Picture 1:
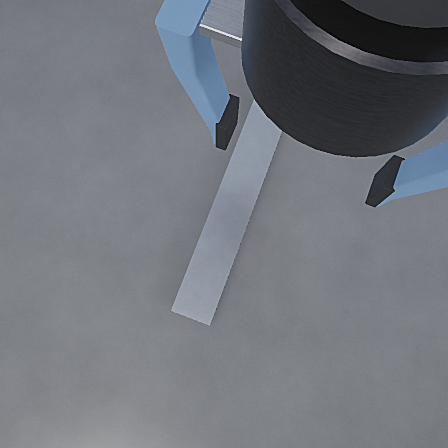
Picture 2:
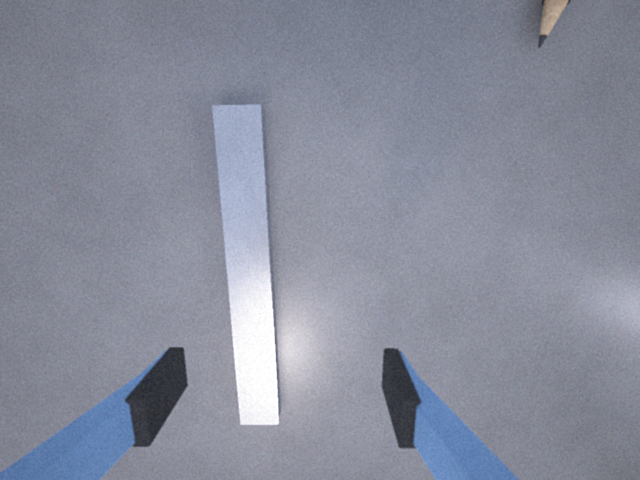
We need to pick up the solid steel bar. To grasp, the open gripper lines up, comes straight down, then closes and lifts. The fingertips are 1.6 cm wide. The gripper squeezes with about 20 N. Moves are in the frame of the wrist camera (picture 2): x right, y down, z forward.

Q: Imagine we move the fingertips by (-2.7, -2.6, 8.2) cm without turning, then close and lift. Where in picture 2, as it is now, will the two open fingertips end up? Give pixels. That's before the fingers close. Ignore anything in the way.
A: (199, 280) and (319, 281)

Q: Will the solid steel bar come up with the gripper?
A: Yes

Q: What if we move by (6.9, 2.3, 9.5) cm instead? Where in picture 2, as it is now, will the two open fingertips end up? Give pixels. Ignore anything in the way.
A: (335, 343) and (447, 343)

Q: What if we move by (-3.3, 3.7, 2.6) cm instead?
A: (144, 418) and (307, 419)

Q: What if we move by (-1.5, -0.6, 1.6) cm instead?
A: (170, 340) and (343, 341)

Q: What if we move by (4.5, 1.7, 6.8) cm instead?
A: (300, 349) and (428, 350)
